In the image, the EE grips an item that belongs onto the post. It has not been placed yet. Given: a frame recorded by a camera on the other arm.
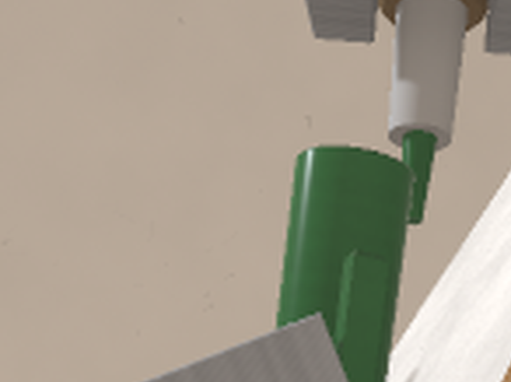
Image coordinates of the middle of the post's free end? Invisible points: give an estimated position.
(411, 221)
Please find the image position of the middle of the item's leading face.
(355, 166)
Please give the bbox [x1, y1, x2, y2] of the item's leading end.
[296, 144, 414, 186]
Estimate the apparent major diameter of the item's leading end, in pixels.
120 px
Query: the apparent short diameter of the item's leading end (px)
38 px
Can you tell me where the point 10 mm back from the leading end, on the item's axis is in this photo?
(340, 280)
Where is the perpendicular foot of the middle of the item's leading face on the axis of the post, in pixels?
(410, 233)
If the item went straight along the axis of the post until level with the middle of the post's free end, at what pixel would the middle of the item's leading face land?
(356, 152)
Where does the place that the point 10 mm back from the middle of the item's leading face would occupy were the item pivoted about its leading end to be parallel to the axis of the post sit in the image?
(344, 278)
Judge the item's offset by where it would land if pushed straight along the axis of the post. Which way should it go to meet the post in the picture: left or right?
Right
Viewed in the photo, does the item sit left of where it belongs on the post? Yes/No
Yes
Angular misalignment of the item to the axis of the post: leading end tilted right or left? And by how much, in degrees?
right, 2.1°
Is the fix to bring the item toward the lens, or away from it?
Away from the lens, 16.0 mm.
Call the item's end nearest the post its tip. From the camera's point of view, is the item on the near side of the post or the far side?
The near side.
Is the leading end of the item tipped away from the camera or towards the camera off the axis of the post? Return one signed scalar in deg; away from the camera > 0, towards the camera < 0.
-4.6
